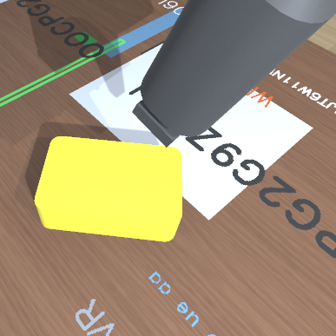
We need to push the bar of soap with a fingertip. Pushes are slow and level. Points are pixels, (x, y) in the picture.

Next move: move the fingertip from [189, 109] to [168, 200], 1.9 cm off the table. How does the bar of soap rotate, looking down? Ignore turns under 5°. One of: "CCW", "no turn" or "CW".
CW
